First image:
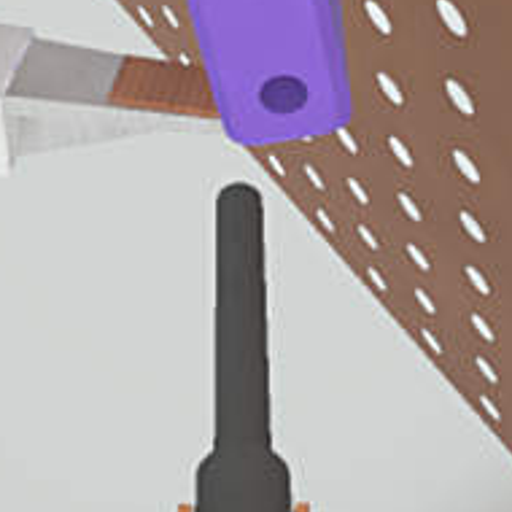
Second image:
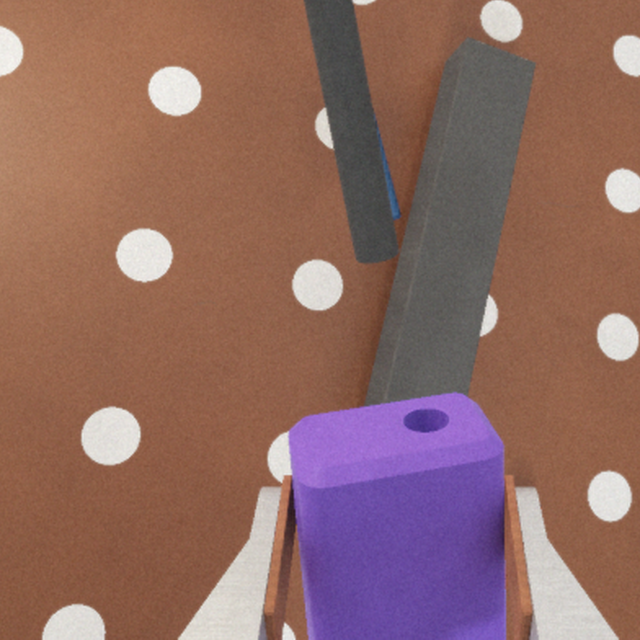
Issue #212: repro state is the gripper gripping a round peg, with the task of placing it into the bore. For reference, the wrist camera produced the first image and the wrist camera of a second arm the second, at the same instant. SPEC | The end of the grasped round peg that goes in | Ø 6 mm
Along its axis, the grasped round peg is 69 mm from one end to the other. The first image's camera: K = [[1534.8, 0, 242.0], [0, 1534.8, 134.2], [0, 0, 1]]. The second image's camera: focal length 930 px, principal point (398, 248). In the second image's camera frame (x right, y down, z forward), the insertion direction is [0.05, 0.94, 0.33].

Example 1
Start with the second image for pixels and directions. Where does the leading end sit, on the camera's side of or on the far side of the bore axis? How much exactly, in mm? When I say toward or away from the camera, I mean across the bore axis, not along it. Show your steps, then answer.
The second image: leading end at (377, 255), bore at (426, 420)
The first image: leading end at (239, 201), bore at (283, 94)
Let g be the gap along the axis, d the offset away from the second image's camera, and s the offset to the right in the second image
s ≈ -5.7 mm
In the second image it looks 22.2 mm out along the axis: 0.87 g + 0.5 d + 0.01 s = 22.2
In the first image it looks -6.2 mm across the axis (right is positive): 1.0 d - 0.05 s = -6.2
Solving: g = 29.3 mm, d = -6.5 mm
So: camera's side, 6.5 mm
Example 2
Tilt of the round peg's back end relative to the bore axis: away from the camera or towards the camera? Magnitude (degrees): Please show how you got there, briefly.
If it were straight, the round peg would be seen about 70° from end-on
It's seen about 71° from end-on
Its back end leans 71 - 70 = 1° away from the camera, so its leading end points towards the camera
So: away, 1°
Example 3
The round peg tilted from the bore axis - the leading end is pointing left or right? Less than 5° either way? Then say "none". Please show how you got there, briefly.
Leading end at (377, 255)
30 mm back along its center line: (334, 32)
If it were straight, that would be at (363, 28)
The difference has a component of 29.1 px left
At about 8.02 px/mm, that's 29.1 / 8.02 = 3.6 mm
Its back end leans asin(3.6 / 30) = 7° that way, so its leading end points right
So: right
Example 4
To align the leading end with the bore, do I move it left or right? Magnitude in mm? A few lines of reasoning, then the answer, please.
Leading end at (377, 255), bore at (426, 420)
Gap along the axis ≈ 29.5 mm
Pushed straight in, it lands at (389, 444)
Its miss has a component of 38.2 px left
Scale that way ≈ 6.7 px/mm
Offset = 38.2 / 6.7 = 5.7 mm
So: right, 5.7 mm
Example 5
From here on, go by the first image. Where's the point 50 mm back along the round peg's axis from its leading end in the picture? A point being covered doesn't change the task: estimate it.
(243, 489)
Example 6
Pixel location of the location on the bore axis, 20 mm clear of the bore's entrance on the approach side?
(287, 186)
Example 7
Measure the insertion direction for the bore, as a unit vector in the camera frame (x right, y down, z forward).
[-0.01, -0.63, 0.78]
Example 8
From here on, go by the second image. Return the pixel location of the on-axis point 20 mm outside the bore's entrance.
(420, 299)
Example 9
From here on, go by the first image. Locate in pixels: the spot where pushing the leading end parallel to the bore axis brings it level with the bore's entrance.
(238, 63)
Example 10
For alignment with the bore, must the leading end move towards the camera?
no
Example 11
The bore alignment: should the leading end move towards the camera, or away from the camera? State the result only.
away
